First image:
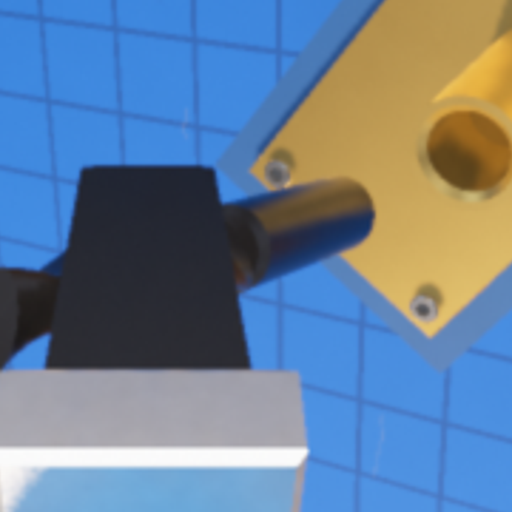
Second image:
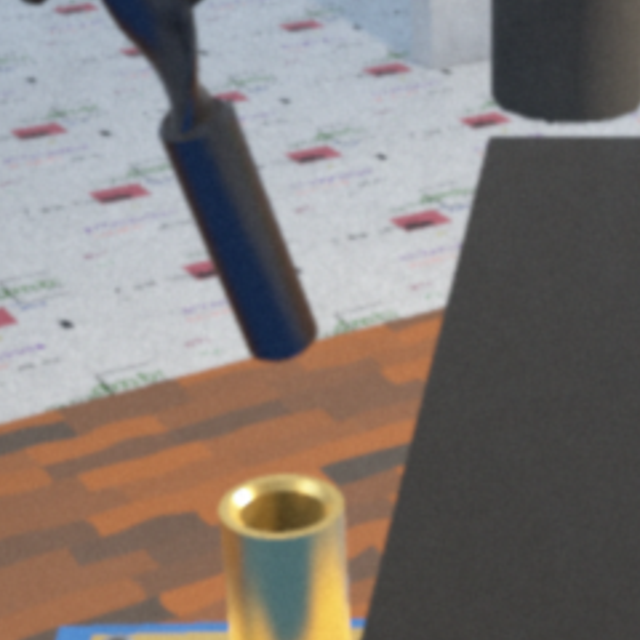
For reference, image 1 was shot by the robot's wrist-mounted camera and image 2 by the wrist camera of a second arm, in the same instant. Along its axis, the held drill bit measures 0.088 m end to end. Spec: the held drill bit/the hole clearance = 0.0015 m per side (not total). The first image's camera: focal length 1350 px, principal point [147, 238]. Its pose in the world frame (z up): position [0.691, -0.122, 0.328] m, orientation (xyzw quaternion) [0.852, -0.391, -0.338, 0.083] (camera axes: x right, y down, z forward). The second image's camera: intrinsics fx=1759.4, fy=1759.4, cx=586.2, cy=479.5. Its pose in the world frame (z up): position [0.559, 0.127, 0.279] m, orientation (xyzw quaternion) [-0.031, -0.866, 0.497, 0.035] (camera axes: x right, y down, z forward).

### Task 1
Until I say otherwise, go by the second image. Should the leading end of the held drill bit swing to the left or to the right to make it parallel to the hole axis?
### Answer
left

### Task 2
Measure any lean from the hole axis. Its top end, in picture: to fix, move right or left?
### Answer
right

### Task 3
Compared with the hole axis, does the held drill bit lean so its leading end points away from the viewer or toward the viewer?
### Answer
away

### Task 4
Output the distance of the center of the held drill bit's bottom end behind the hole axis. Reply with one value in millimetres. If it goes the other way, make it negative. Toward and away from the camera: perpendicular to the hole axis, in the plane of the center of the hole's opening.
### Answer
-8

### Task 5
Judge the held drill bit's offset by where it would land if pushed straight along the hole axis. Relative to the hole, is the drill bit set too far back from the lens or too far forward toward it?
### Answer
Too far forward toward the lens, 8 mm.
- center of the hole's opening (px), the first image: [465, 154]
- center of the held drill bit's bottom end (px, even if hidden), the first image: [341, 212]
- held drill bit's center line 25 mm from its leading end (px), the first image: [273, 234]
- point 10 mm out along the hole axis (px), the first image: [444, 177]
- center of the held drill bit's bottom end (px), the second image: [285, 344]
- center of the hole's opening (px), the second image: [281, 505]
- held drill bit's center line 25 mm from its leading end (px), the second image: [229, 204]
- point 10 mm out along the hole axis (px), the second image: [278, 452]
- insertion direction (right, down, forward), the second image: [-0.03, 0.86, 0.50]
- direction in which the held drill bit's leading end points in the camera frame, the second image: [0.21, 0.75, 0.63]
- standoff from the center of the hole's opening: 33 mm
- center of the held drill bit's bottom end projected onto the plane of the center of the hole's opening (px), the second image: [297, 529]
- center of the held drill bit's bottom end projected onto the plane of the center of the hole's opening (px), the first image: [421, 135]

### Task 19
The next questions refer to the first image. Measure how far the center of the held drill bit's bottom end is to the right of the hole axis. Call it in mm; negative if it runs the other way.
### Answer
-8
